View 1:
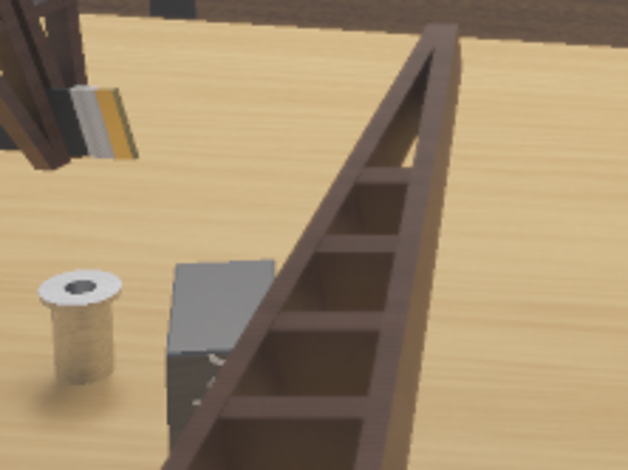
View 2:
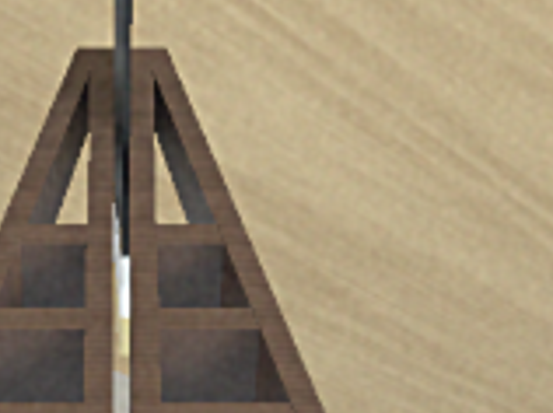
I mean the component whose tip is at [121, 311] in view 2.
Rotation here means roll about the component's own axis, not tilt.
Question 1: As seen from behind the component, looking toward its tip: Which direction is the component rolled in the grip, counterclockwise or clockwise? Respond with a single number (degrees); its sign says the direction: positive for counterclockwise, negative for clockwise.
4
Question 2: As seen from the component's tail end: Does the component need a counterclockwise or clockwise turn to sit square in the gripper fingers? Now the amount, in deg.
4° clockwise
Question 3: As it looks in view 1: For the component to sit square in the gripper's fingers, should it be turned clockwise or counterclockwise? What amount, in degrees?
4° counterclockwise
